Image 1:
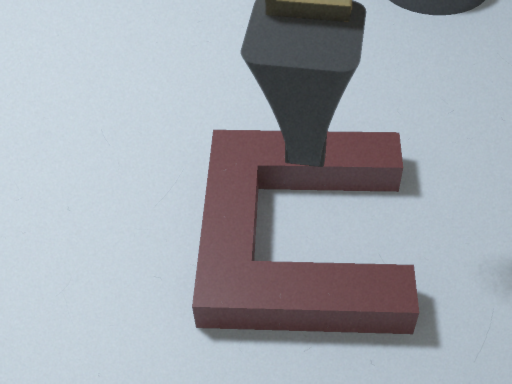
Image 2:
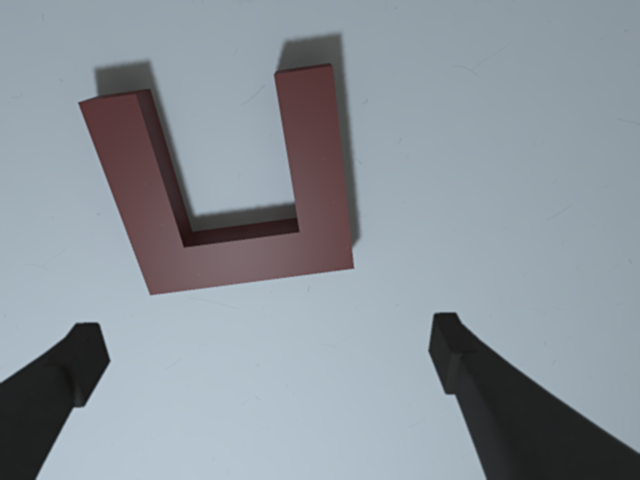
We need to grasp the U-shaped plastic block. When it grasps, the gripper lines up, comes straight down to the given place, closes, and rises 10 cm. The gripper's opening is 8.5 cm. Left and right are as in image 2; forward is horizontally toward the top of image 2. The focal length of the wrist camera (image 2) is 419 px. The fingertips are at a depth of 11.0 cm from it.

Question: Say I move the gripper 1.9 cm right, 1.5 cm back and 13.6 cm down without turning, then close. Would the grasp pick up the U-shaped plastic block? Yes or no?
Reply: Yes

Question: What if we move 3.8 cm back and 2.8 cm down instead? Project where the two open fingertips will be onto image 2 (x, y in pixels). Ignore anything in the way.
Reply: [163, 373] and [396, 365]

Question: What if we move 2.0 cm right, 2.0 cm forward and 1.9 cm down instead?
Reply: [189, 237] and [488, 231]

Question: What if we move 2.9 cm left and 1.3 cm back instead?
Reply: [9, 381] and [322, 371]

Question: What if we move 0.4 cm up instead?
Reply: [99, 353] and [434, 343]

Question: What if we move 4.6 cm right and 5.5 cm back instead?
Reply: [291, 471] and [550, 460]

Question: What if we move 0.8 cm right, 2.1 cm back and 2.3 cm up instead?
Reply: [119, 476] and [477, 462]

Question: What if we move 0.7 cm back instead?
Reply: [112, 363] and [426, 353]
